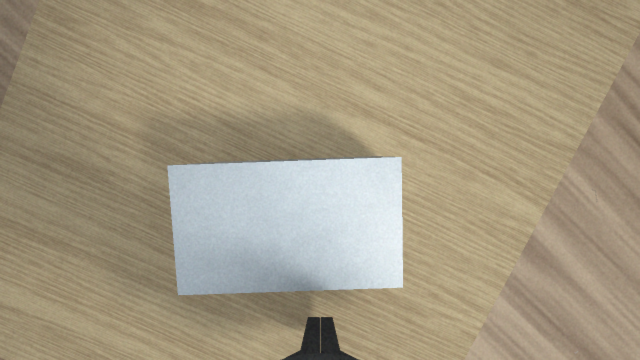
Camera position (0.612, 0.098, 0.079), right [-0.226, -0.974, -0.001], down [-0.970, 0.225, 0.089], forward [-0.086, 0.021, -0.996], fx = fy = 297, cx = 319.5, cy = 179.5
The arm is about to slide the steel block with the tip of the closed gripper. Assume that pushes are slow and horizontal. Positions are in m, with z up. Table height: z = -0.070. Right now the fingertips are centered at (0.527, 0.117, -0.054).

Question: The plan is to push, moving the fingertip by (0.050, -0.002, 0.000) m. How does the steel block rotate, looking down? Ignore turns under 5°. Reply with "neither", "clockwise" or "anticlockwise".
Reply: neither
